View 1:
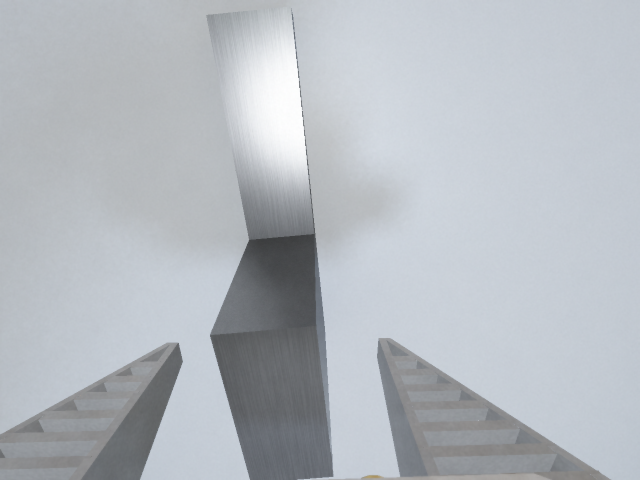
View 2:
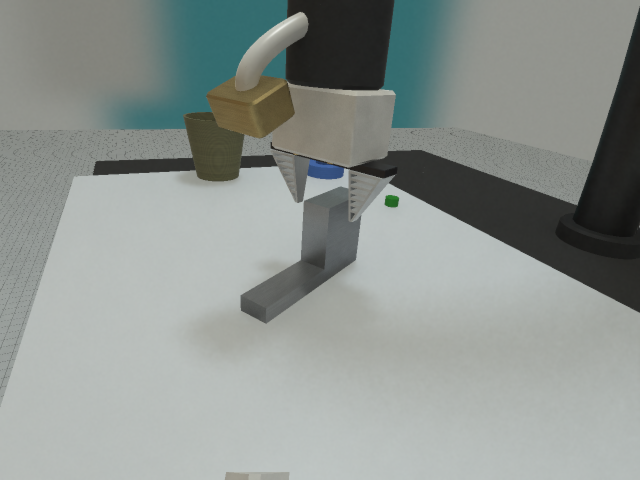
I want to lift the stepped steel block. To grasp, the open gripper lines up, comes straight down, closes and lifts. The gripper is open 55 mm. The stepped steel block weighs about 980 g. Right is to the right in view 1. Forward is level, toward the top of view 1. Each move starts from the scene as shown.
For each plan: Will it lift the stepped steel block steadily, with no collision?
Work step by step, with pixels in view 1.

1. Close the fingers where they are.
Open fingertips: (180, 352) and (377, 347)
Their height above the table: 59 mm
Way in: clear.
The fingers overlap it by 10 mm from their tips.
Width at the pads: 25 mm
Once gripped, the pads press on it about 5° from head-on.
Weight: about 980 g
Center of mass: (283, 292), 1 mm horizontally from the middle of where it's gripped
The pads can hold that.
Answer: Yes.

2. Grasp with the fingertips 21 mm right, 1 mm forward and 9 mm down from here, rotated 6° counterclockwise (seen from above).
Open fingertips: (261, 334) and (441, 317)
Their height above the table: 50 mm
Way in: a finger hits the stepped steel block at (242, 372).
Answer: No.
